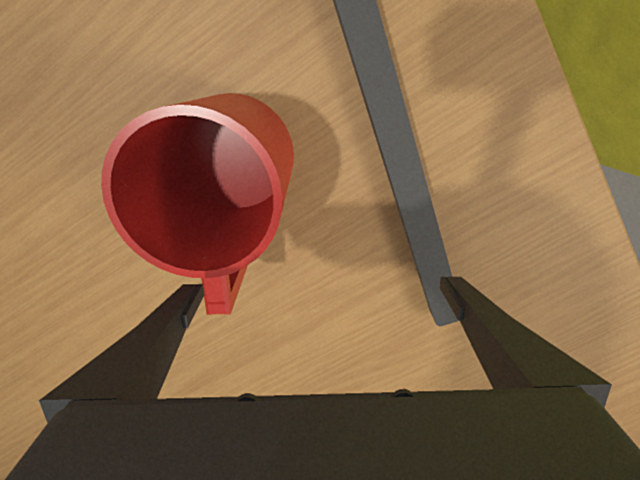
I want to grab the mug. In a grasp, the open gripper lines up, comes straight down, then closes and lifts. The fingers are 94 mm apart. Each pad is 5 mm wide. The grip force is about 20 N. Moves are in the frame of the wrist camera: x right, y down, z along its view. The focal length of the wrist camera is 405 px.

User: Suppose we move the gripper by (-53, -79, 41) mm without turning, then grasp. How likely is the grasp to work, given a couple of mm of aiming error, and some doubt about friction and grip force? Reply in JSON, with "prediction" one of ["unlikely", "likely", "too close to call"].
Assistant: {"prediction": "too close to call"}

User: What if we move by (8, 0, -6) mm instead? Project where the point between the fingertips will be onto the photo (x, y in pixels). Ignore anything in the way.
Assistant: (343, 287)

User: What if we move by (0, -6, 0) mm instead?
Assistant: (321, 270)

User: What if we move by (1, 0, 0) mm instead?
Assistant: (325, 285)

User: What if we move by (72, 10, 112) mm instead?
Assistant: (428, 282)
